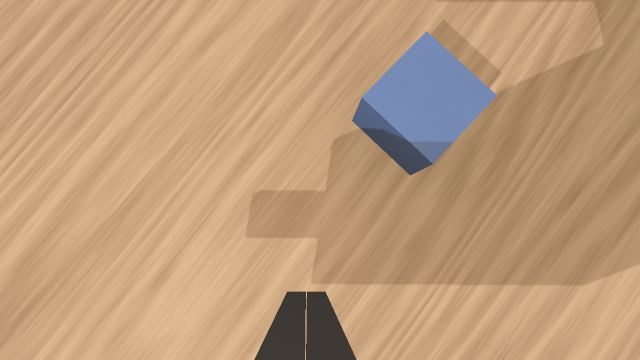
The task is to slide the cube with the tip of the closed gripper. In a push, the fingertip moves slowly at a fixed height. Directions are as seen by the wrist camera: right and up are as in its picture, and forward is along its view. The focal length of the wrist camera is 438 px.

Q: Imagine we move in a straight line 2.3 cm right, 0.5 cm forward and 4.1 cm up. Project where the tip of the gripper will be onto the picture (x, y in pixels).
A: (400, 129)

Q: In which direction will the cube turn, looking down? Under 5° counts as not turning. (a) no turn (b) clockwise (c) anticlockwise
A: a
